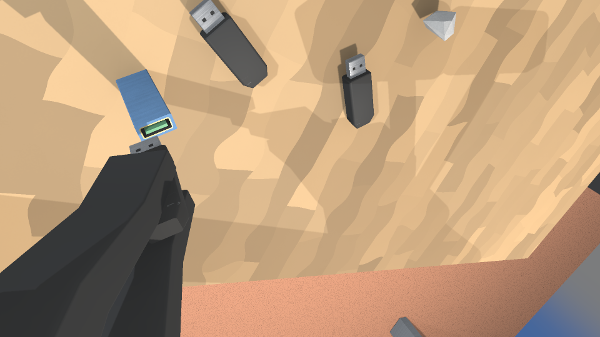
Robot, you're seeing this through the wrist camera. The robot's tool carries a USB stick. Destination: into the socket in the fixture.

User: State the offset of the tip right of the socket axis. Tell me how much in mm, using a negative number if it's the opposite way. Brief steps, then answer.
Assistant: Tip at (145,144), socket at (156,128)
Gap along the axis ≈ 4.9 mm
Pushed straight in, it lands at (142,138)
Its miss has a component of 16.8 px left
Scale that way ≈ 2.44 px/mm
Offset = 16.8 / 2.44 = 6.9 mm
Answer: -6.9

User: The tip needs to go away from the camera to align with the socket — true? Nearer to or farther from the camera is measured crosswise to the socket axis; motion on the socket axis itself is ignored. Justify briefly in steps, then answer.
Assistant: Tip at (145,144), socket at (156,128)
Gap along the axis ≈ 4.9 mm
Pushed straight in, it lands at (142,138)
Its miss has a component of 5.1 px away from the camera
Scale that way ≈ 2.02 px/mm
Offset = 5.1 / 2.02 = 2.5 mm
Answer: No

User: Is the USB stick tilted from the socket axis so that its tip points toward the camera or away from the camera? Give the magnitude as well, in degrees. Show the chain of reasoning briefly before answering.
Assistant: Tip at (145,144)
50 mm back along its center line: (162,224)
If it were straight, that would be at (177,221)
The difference has a component of 2.4 px toward the camera
At about 2.15 px/mm, that's 2.4 / 2.15 = 1.1 mm
Its rear end leans asin(1.1 / 50) = 1° that way, so its tip points away from the camera
Answer: 1° away

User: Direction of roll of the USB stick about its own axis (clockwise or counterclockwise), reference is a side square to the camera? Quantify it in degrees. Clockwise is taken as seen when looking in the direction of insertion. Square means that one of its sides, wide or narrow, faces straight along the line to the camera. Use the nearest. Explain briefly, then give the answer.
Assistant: Across its tip, its midline runs from (131,149) to (159,139)
Square to the camera, that would run from (130,147) to (160,142)
So it's rolled about 14° counterclockwise
Answer: 14° counterclockwise

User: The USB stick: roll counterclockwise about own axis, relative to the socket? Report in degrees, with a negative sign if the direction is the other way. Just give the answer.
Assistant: 2

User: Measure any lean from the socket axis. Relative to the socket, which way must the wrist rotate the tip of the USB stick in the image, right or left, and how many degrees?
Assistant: Left, 6 degrees

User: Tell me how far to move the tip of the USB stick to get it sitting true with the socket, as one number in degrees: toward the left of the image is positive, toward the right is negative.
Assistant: 6°
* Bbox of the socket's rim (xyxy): [140, 117, 172, 138]
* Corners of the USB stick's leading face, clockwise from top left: (128,145), (157,135), (161,143), (133,153)
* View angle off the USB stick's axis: 33°
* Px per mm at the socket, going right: 2.4
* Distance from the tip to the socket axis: 7.3 mm
